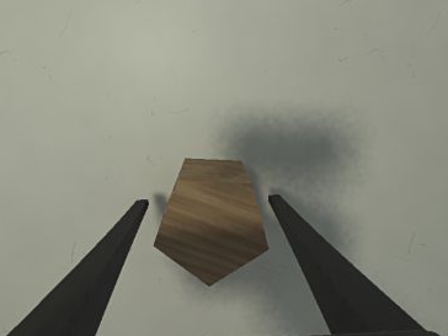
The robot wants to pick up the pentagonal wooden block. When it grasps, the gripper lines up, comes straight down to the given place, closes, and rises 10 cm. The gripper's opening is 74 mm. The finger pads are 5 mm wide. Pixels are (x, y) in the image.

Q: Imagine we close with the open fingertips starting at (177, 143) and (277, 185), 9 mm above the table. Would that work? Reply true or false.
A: false
